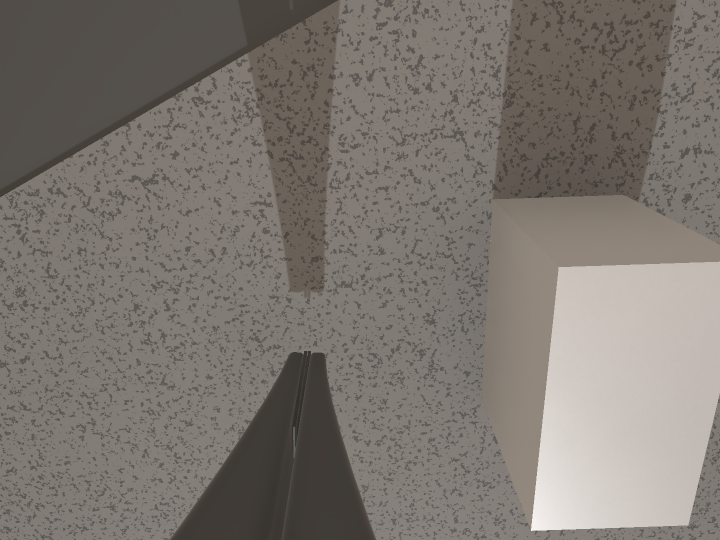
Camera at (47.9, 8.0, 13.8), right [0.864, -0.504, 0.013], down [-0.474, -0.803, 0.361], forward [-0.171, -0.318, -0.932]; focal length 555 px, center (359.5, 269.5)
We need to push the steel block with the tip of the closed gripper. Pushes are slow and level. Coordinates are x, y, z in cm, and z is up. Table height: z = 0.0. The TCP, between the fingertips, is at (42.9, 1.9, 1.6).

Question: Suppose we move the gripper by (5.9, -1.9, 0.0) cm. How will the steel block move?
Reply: It slides along with almost no turn.
